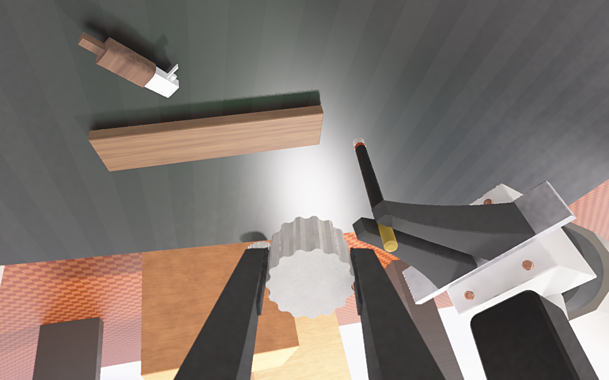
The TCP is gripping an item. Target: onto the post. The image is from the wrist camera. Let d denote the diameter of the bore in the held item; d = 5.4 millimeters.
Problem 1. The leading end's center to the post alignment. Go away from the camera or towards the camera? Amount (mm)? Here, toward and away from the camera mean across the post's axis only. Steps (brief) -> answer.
Leading end at (308, 249), post at (391, 247)
Gap along the axis ≈ 8.7 mm
Pushed straight on, it lands at (308, 234)
Its miss has a component of 25.1 px towards the camera
Scale that way ≈ 2.21 px/mm
Offset = 25.1 / 2.21 = 11.4 mm
Final answer: 11.4 mm away

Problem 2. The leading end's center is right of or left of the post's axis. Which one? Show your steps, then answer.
Leading end at (308, 249), post at (391, 247)
Gap along the axis ≈ 8.7 mm
Pushed straight on, it lands at (308, 234)
Its miss has a component of 79.8 px left
Scale that way ≈ 2.73 px/mm
Offset = 79.8 / 2.73 = 29.2 mm
Final answer: Left

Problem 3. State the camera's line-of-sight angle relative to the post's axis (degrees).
38

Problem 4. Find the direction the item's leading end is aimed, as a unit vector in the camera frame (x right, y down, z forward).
[-0.04, -0.45, 0.89]

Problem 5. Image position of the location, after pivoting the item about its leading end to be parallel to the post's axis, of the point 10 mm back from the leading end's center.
(308, 268)
